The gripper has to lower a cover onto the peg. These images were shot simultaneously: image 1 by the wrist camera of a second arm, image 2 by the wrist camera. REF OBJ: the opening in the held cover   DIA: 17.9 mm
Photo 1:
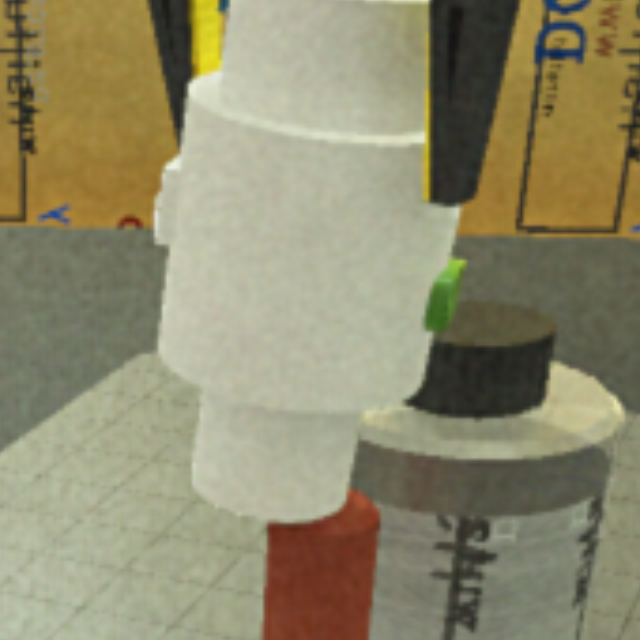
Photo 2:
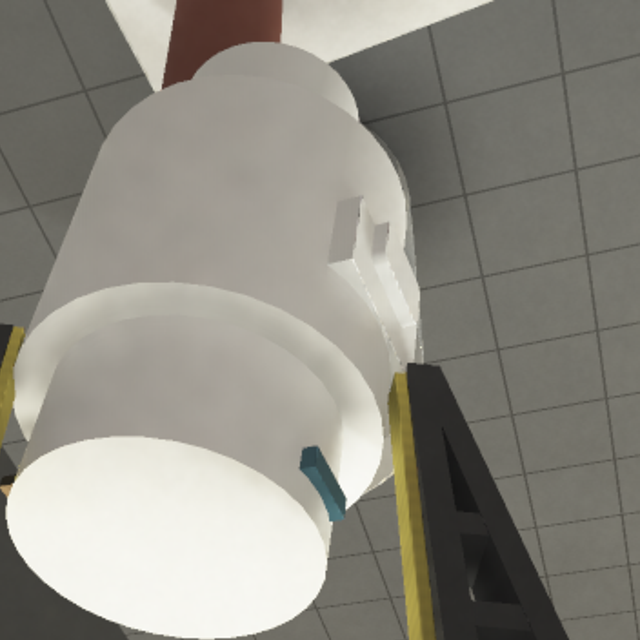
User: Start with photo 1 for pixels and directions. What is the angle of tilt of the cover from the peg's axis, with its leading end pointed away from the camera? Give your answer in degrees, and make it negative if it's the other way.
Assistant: 3

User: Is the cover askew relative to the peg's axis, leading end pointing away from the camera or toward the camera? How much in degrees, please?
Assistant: away, 3°

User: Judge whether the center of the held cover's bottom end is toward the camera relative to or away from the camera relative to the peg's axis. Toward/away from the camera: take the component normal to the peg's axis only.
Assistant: away

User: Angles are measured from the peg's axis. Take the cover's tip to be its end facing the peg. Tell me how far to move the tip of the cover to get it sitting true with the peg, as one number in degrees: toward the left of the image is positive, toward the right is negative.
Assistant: -6°

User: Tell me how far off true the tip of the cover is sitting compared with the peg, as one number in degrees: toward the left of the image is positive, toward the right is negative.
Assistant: 6°
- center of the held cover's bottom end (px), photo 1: [268, 487]
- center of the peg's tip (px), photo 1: [325, 500]
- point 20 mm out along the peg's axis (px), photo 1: [335, 368]
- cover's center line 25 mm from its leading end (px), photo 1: [295, 324]
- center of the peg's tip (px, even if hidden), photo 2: [214, 144]
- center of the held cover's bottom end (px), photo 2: [269, 122]
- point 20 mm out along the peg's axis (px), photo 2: [204, 236]
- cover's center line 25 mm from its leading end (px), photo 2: [239, 243]
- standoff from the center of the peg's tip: 1.4 mm
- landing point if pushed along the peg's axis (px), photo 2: [270, 116]
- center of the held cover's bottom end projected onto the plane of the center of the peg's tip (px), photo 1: [267, 496]
